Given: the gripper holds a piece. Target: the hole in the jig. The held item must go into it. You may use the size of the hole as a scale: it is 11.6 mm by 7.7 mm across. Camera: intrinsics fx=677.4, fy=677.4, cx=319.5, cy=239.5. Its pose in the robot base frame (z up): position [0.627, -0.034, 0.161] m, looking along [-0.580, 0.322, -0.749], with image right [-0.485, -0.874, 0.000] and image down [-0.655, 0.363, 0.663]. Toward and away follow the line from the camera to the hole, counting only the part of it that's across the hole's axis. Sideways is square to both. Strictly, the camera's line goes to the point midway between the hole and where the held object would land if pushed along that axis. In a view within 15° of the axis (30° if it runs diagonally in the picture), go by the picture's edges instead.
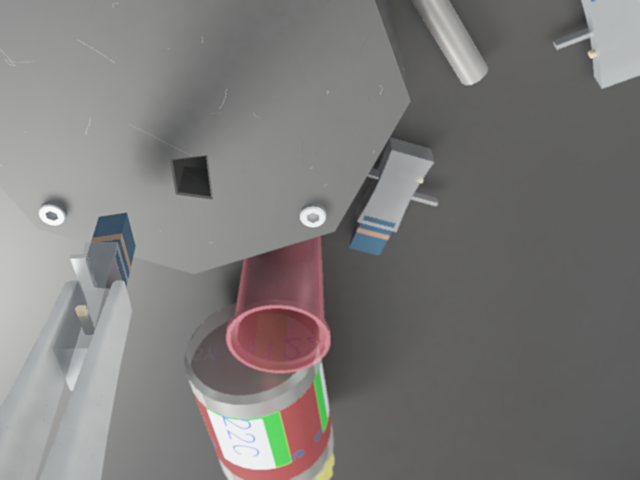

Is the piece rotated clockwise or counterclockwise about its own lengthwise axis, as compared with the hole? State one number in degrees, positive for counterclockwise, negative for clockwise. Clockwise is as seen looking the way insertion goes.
1
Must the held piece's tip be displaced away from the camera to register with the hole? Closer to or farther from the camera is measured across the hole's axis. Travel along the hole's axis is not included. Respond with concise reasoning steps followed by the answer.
Tip at (117, 228), hole at (191, 177)
Gap along the axis ≈ 10.7 mm
Pushed straight in, it lands at (127, 199)
Its miss has a component of 38.6 px away from the camera
Scale that way ≈ 3.37 px/mm
Offset = 38.6 / 3.37 = 11.5 mm
Answer: No
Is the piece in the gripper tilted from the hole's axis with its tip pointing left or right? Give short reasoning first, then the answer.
Tip at (117, 228)
30 mm back along its center line: (88, 336)
If it were straight, that would be at (81, 332)
The difference has a component of 7.8 px right
At about 5.52 px/mm, that's 7.8 / 5.52 = 1.4 mm
Its tail end leans asin(1.4 / 30) = 3° that way, so its tip points left
Answer: Left
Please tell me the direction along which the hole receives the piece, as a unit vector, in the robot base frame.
[0.00, 0.00, -1.00]
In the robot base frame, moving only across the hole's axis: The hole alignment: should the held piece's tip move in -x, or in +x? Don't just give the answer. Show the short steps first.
Move right ≈ 12.4 mm, along [-0.77, -0.64, 0.00]
Move away from the camera ≈ -11.5 mm, along [-0.64, 0.77, 0.00]
x: 12.4 × -0.77 + -11.5 × -0.64 = -2.2 mm
Answer: -x
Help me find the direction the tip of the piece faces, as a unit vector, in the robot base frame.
[0.05, 0.01, -1.00]
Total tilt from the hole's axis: 3°
